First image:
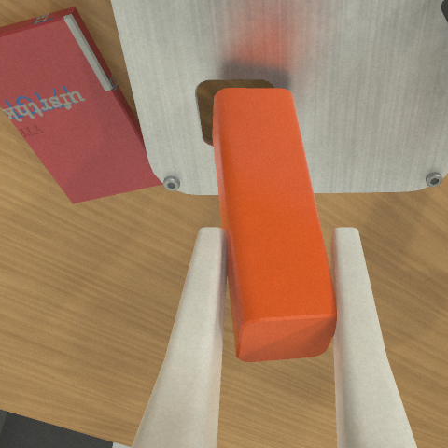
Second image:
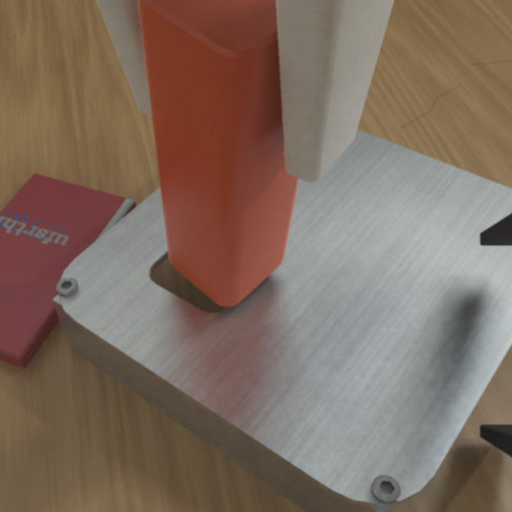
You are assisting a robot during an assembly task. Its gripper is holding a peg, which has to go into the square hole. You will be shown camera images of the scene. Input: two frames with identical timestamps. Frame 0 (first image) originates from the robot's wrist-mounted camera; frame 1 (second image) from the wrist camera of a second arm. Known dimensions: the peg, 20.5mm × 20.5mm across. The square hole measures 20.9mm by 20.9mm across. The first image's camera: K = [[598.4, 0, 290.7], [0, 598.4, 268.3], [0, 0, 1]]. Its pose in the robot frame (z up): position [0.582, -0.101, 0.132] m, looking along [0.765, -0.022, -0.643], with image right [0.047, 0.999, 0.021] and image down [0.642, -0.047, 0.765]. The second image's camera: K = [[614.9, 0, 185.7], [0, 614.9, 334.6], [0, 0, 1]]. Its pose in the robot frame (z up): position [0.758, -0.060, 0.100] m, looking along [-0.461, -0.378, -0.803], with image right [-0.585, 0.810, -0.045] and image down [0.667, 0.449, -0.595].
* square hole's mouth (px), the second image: [206, 267]
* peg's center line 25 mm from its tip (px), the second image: [228, 185]
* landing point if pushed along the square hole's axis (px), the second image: [225, 269]

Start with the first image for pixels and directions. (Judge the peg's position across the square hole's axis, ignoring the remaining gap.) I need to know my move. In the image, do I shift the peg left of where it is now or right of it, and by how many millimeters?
Left of it, 3.7 mm

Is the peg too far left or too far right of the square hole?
right
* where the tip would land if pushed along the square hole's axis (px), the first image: [251, 107]

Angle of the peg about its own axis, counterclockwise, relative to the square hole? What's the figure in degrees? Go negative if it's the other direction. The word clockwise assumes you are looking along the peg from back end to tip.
-7

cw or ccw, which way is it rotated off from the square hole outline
cw
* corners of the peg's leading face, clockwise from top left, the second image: [165, 258], [224, 207], [287, 256], [227, 311]
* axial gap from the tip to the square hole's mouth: 4.1 mm
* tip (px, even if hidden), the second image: [226, 257]

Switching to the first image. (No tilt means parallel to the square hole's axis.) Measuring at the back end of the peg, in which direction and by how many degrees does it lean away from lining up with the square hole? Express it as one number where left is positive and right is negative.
-8°

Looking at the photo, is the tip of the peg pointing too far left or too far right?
It's pointing too far left.

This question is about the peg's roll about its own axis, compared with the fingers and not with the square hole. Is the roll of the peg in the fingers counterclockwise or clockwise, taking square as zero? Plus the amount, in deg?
8° clockwise
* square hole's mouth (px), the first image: [237, 114]
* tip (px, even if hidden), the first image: [251, 116]
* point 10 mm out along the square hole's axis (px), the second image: [205, 236]
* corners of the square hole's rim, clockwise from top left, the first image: [194, 81], [275, 80], [276, 144], [203, 146]

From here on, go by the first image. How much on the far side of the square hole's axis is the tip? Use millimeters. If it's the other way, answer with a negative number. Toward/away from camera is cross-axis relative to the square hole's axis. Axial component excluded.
-2.5

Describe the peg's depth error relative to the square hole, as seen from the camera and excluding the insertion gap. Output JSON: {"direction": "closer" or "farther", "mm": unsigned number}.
{"direction": "closer", "mm": 2.5}
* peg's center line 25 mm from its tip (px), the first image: [263, 190]
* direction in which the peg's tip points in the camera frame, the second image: [0.04, 0.43, 0.90]

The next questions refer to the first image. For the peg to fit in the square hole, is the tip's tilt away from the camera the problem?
No

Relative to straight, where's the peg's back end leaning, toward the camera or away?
It's leaning away from the camera.
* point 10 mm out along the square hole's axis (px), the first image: [236, 137]
